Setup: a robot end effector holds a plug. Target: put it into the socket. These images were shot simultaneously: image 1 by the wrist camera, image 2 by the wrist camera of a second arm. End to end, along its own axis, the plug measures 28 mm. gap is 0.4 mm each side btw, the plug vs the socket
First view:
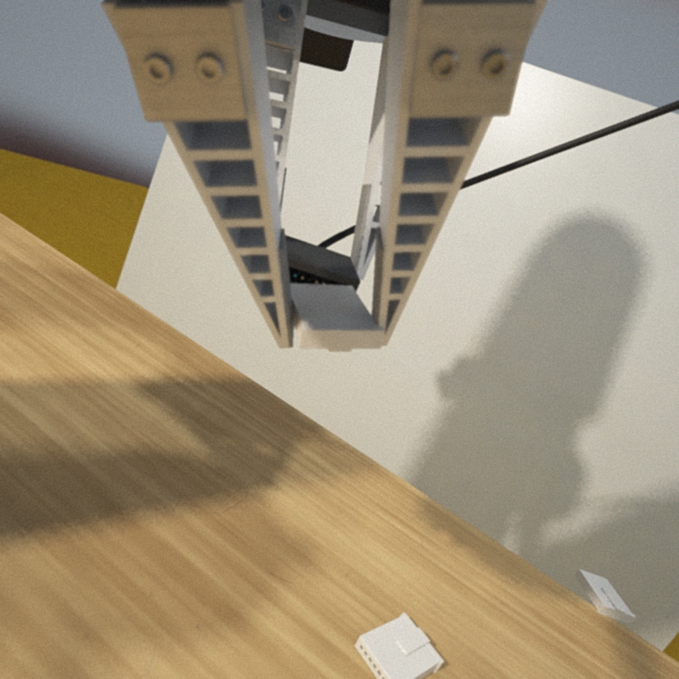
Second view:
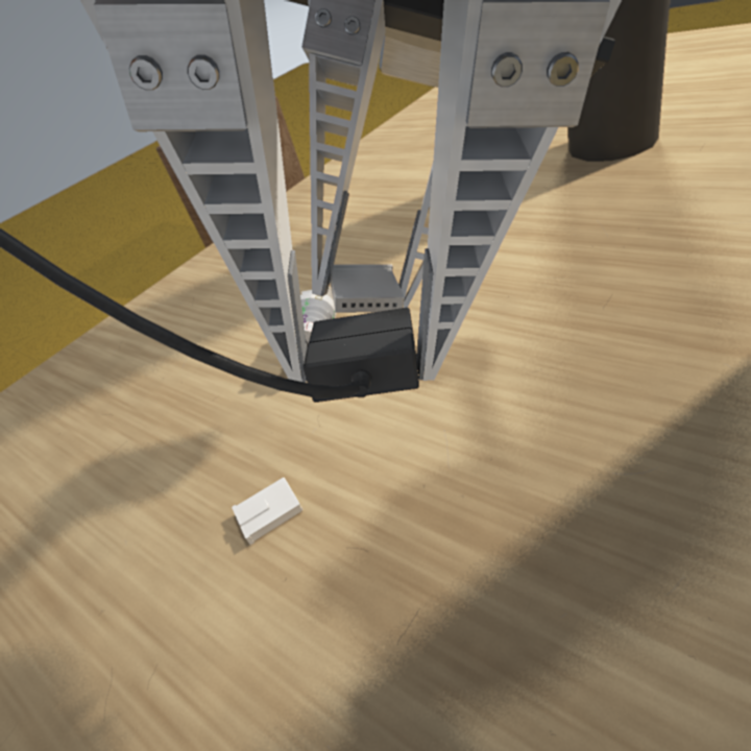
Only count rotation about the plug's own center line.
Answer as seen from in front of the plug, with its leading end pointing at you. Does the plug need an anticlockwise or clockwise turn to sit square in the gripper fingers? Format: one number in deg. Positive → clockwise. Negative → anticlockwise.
10.3

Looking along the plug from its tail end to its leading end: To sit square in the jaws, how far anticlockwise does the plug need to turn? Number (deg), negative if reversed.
10.3
